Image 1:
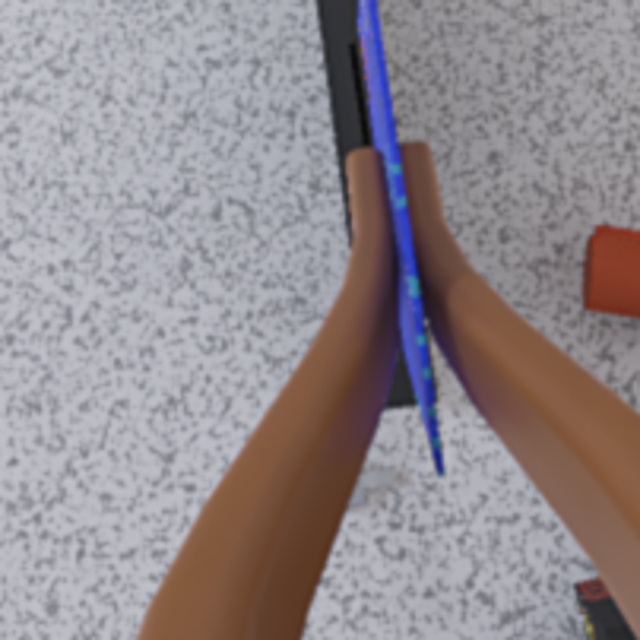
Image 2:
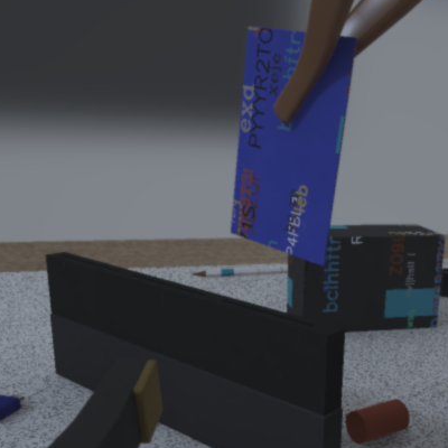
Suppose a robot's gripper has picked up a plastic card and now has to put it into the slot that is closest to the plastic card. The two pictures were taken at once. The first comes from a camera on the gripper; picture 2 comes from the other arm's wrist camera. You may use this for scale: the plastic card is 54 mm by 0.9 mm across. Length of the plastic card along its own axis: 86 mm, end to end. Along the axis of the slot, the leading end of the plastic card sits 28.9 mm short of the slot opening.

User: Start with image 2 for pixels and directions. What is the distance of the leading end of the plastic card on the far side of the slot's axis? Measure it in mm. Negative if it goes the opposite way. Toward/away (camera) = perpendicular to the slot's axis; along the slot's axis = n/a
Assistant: -1
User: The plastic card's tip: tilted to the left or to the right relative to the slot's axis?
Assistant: Left
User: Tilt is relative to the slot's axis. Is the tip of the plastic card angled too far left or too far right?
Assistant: Too far left
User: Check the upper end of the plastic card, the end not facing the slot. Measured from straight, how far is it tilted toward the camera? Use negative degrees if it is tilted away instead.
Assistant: 4°
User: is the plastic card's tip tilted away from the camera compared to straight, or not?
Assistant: yes
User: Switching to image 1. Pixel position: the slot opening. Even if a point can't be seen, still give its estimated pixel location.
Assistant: (372, 183)
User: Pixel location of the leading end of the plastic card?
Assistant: (383, 182)
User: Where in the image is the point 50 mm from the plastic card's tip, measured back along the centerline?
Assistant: (391, 188)
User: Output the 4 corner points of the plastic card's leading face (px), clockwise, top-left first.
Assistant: (359, 32), (364, 31), (409, 343), (403, 344)
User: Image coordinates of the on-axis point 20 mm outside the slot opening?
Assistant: (370, 171)
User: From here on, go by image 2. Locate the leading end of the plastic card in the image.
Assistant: (274, 248)
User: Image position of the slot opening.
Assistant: (265, 312)
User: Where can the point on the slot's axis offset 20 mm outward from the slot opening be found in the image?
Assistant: (266, 268)
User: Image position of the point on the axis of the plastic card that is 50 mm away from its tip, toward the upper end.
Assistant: (288, 128)
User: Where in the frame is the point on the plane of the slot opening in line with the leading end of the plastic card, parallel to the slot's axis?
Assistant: (274, 312)
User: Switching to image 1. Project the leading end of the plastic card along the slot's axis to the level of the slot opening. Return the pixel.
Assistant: (385, 198)
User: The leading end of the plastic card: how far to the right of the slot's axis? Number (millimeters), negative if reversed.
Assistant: +2
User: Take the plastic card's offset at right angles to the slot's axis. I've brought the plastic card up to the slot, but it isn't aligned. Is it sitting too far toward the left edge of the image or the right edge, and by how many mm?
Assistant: The right edge, 2 mm
